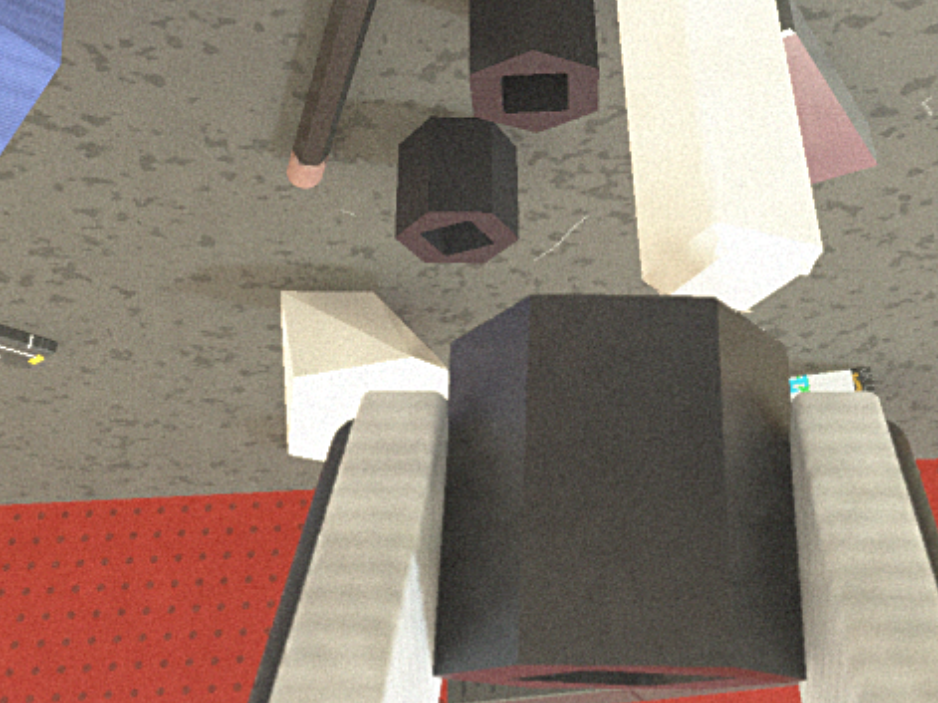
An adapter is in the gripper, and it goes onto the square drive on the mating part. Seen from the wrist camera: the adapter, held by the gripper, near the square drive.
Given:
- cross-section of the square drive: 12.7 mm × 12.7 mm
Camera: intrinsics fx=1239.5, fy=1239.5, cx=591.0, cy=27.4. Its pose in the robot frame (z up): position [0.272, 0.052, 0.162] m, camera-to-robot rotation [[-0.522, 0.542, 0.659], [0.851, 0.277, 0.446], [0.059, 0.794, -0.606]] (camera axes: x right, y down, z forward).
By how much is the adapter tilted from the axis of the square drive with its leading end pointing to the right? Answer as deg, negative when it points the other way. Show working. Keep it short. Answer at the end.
Leading end at (618, 341)
20 mm back along its center line: (619, 598)
If it were straight, that would be at (638, 593)
The difference has a component of 20.5 px to the left
At about 13.13 px/mm, that's 20.5 / 13.13 = 1.6 mm
Its back end leans asin(1.6 / 20) = 5° that way, so its leading end points to the right
So: 5
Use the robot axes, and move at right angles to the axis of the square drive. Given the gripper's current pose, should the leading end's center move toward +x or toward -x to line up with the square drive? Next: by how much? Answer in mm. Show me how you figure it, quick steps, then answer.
Move to the right ≈ 10.7 mm, along [-0.61, 0.79, 0.00]
Move further from the camera ≈ 7.2 mm, along [0.79, 0.61, 0.00]
x: 10.7 × -0.61 + 7.2 × 0.79 = -0.8 mm
So: 0.8 mm -x
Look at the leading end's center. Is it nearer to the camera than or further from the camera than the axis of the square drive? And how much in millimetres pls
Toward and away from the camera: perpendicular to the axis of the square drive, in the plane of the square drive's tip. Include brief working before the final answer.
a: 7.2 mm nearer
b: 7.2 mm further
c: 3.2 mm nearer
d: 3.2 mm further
Leading end at (618, 341), square drive at (734, 284)
Gap along the axis ≈ 7.5 mm
Pushed straight on, it lands at (612, 261)
Its miss has a component of 35.1 px nearer to the camera
Scale that way ≈ 4.89 px/mm
Offset = 35.1 / 4.89 = 7.2 mm
So: a
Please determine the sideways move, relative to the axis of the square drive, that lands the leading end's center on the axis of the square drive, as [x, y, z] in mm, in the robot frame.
[-0.8, 12.9, 0.0]
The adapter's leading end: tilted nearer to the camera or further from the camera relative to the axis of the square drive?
nearer
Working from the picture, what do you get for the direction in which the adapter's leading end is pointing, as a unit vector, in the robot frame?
[-0.13, 0.00, -0.99]
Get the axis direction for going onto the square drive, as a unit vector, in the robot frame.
[0.00, 0.00, -1.00]
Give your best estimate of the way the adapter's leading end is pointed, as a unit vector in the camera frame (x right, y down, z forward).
[0.01, -0.86, 0.52]
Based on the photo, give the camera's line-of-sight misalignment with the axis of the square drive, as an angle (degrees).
65
